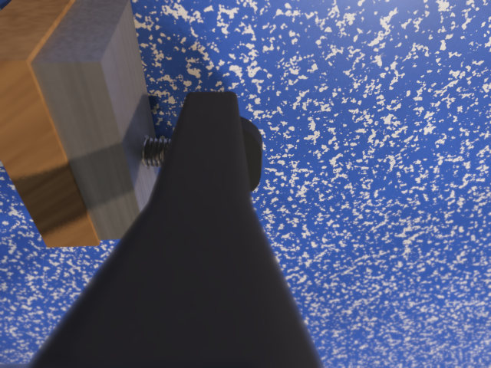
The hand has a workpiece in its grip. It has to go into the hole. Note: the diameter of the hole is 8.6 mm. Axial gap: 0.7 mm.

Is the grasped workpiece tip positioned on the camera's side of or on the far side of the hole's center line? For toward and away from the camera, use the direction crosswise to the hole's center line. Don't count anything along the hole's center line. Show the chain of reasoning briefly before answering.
Tip at [146, 152], hole at [147, 152]
Gap along the axis ≈ 0.7 mm
Pushed straight in, it lands at [143, 152]
Its miss has a component of 4.0 px towards the camera
Scale that way ≈ 0.77 px/mm
Offset = 4.0 / 0.77 = 5.2 mm
Final answer: Camera's side
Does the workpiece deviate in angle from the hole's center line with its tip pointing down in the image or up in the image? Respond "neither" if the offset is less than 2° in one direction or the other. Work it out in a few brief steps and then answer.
Tip at [146, 152]
30 mm back along its center line: [257, 159]
If it were straight, that would be at [257, 148]
The difference has a component of 10.7 px down in the image
At about 3.76 px/mm, that's 10.7 / 3.76 = 2.8 mm
Its back end leans asin(2.8 / 30) = 5° that way, so its tip points up in the image
Final answer: Up
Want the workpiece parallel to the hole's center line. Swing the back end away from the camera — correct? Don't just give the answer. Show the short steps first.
If it were straight, the workpiece would be seen about 78° from end-on
It's seen about 72° from end-on
Its back end leans 78 - 72 = 6° towards the camera, so its tip points away from the camera
Final answer: Yes
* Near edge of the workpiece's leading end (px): [141, 152]
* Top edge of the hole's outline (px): [146, 136]
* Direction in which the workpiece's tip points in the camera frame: [-0.99, -0.07, 0.08]
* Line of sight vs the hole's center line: 78°
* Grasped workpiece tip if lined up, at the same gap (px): [149, 152]
